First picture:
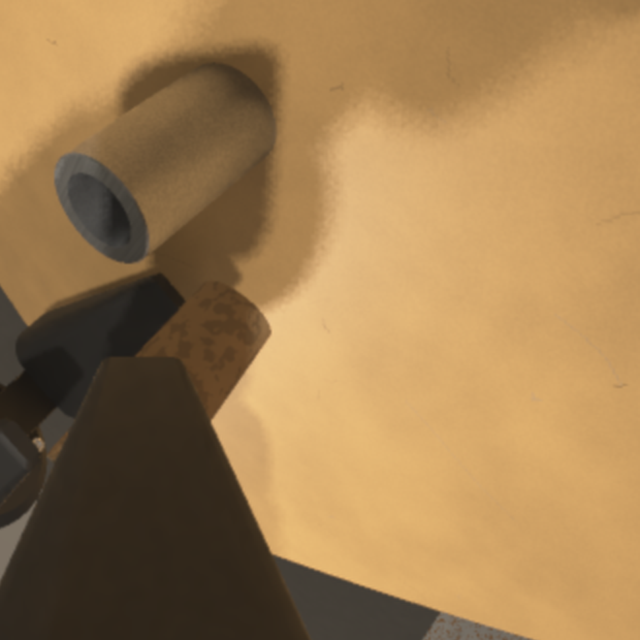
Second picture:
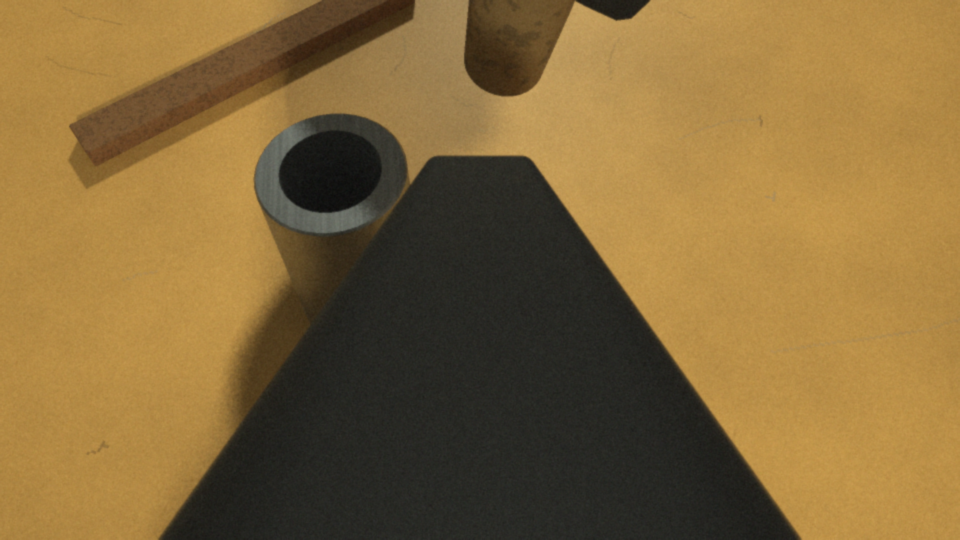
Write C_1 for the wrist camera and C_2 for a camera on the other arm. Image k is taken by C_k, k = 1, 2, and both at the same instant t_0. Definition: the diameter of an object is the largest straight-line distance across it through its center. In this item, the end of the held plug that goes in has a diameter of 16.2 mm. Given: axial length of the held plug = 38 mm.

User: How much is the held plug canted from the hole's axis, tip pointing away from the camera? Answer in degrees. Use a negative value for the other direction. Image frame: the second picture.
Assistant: +11
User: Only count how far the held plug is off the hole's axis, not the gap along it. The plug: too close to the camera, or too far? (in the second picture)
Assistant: Too far
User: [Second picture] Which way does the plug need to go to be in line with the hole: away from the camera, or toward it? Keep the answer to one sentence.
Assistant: It needs to go toward the camera.
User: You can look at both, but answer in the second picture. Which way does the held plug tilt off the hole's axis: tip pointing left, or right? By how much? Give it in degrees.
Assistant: 7 deg left
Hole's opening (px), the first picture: (98, 211)
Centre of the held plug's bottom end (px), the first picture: (236, 310)
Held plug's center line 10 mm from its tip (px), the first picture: (200, 355)
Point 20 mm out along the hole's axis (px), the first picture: (21, 270)
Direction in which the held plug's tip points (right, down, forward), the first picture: [0.63, -0.74, 0.24]
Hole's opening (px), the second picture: (330, 170)
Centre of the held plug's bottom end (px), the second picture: (503, 61)
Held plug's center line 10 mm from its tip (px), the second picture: (513, 26)
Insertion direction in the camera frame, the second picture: [0.01, 0.51, 0.86]
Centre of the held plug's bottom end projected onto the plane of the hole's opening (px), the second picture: (503, 76)
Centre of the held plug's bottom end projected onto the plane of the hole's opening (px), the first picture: (249, 297)
